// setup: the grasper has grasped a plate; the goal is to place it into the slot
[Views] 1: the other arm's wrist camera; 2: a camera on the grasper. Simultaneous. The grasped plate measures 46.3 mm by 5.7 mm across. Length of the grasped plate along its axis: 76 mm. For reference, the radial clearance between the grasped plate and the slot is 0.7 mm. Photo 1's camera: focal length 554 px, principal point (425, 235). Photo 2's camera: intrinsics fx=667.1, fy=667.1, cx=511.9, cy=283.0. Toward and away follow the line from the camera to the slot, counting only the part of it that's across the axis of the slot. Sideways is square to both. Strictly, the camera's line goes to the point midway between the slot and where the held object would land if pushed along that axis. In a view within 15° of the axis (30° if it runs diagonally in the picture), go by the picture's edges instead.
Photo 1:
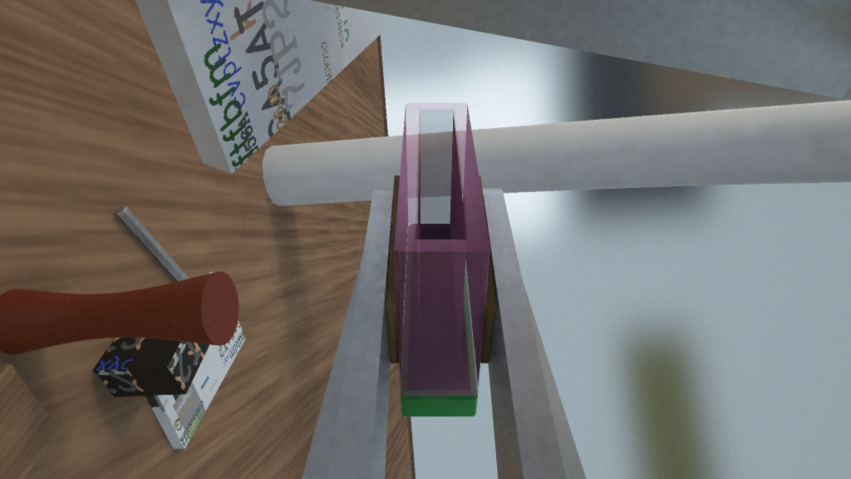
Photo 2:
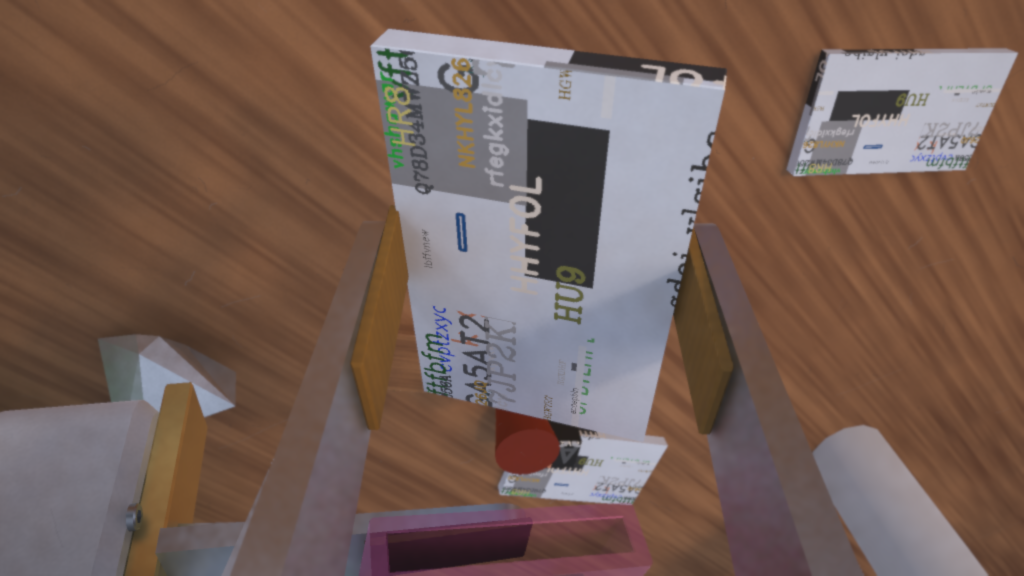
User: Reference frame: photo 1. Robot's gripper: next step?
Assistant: Tilt the plate's tail end 14 degrees away from the camera, pivoting on its tip. Roll it 27 degrees counterclockwise, as seen from its tail end. Move the plate 23 mm right and 9 mm toward the camera. Then push it straight in.

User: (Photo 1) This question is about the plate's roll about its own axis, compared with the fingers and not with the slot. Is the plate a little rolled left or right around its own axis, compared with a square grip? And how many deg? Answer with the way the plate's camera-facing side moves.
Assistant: left, 15 degrees

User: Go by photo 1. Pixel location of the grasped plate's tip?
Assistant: (305, 89)

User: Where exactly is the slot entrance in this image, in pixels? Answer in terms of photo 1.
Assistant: (438, 160)

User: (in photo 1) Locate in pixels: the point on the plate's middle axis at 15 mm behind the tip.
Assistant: (288, 8)

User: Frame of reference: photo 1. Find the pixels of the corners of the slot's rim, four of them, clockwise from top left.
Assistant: (419, 108), (453, 108), (466, 238), (417, 238)

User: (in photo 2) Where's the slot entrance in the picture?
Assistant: (515, 542)

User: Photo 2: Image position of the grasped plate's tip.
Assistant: (533, 405)

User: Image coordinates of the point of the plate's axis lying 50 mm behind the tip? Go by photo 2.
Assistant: (538, 213)

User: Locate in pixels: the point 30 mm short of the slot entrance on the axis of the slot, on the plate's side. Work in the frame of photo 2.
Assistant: (560, 451)

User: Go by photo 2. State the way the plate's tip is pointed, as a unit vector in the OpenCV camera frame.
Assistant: [0.00, 0.73, 0.69]

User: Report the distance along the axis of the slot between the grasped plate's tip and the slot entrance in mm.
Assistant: 11 mm

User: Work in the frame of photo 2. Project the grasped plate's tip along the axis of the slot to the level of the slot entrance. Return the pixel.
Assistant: (520, 436)

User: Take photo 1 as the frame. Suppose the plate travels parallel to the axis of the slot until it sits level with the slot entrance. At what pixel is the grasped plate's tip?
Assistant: (312, 145)
